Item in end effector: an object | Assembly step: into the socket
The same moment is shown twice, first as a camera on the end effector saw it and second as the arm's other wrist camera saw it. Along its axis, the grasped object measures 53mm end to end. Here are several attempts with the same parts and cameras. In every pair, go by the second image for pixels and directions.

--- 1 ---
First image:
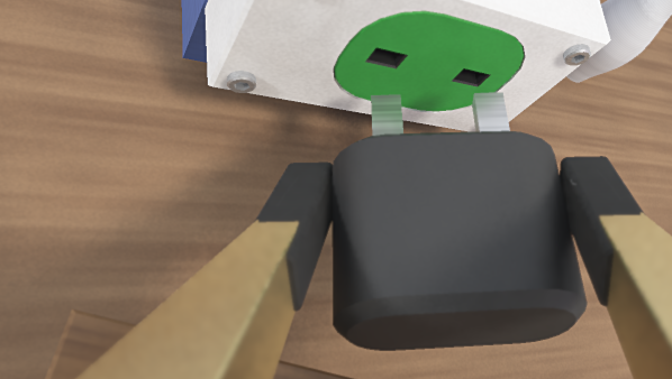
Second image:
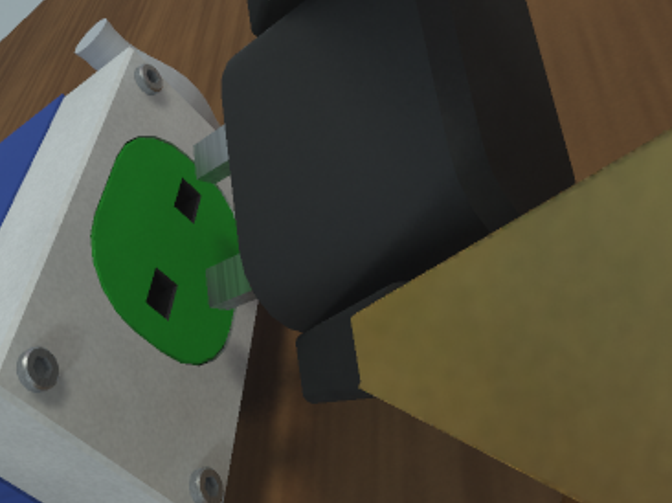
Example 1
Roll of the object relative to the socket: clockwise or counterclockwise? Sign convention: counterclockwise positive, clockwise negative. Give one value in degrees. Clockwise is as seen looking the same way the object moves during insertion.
+27.2

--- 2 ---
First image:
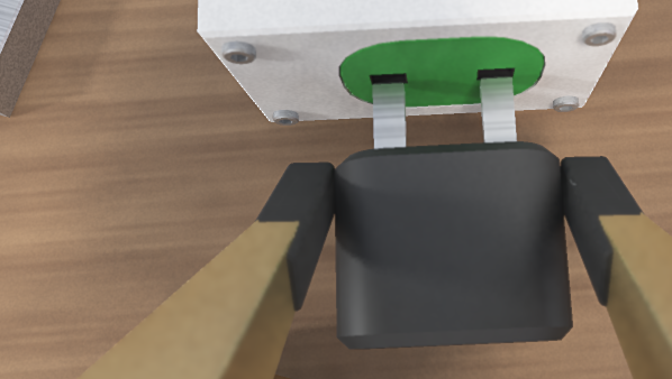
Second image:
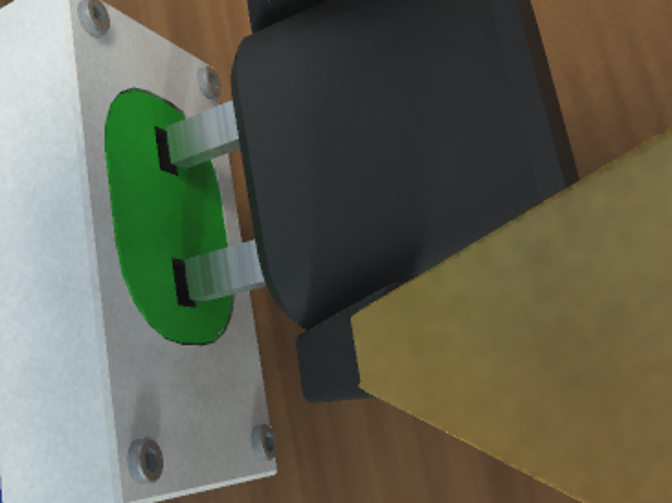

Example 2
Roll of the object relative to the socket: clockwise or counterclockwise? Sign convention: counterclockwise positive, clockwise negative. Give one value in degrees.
0.0

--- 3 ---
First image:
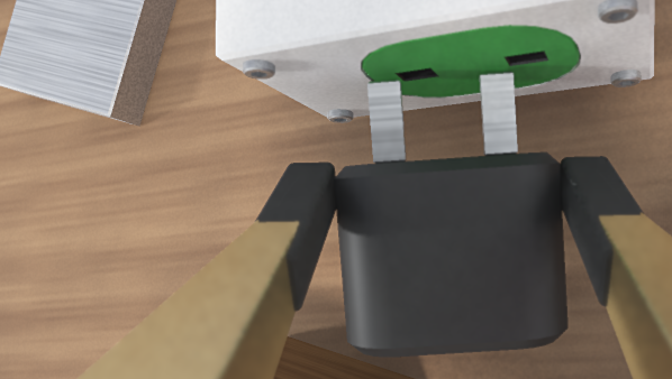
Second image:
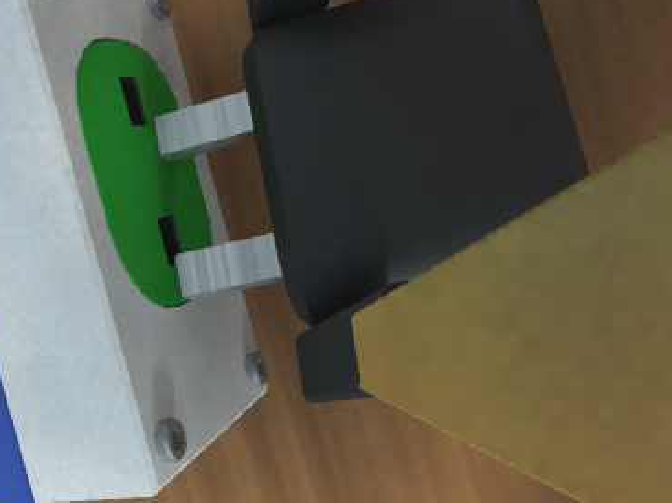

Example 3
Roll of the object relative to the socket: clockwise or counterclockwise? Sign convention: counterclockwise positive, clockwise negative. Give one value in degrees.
-17.4

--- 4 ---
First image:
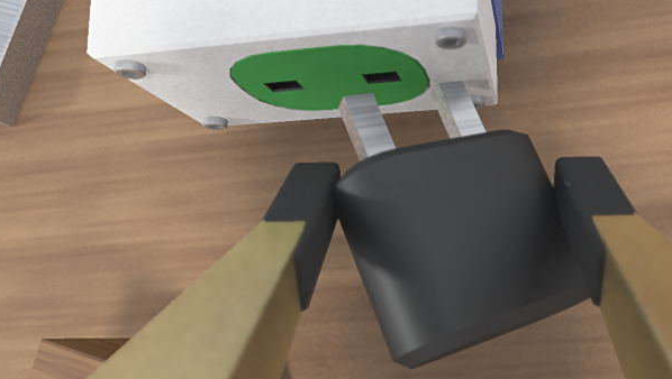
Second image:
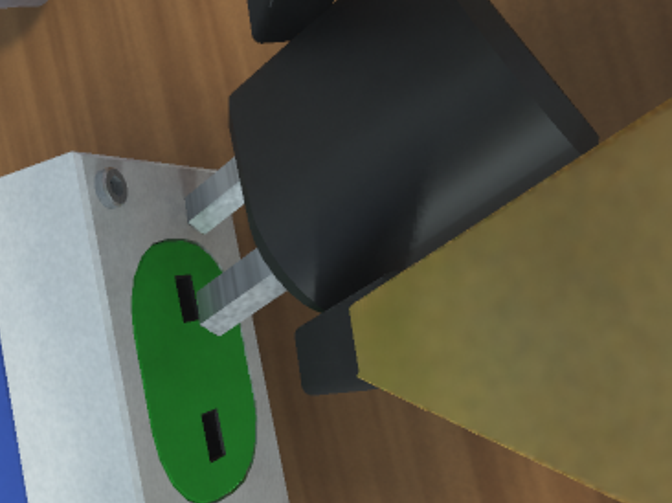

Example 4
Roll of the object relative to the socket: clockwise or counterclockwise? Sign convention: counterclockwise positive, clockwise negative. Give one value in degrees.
-37.0

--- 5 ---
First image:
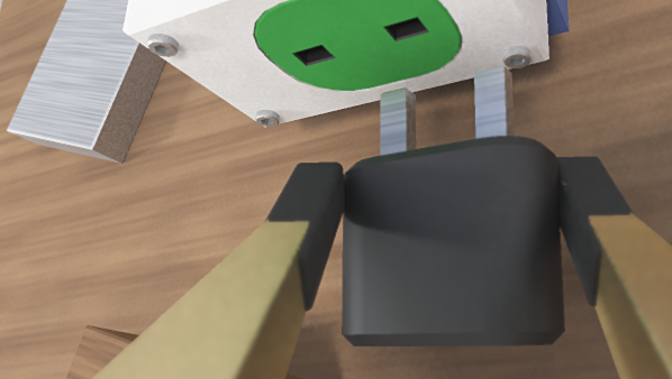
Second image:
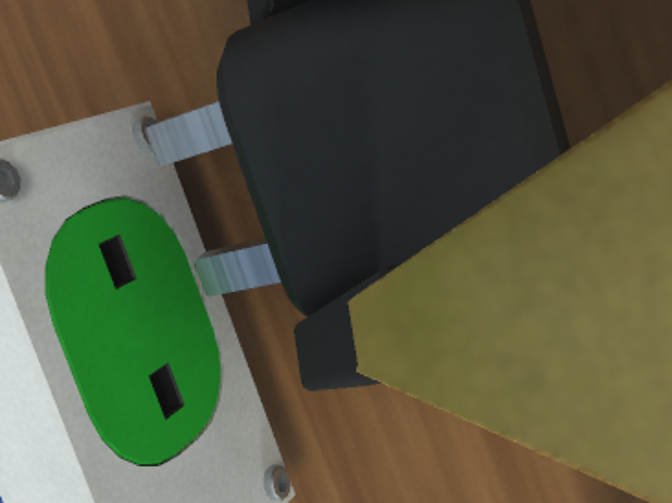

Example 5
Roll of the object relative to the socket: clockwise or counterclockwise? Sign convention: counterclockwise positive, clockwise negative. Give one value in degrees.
+4.1
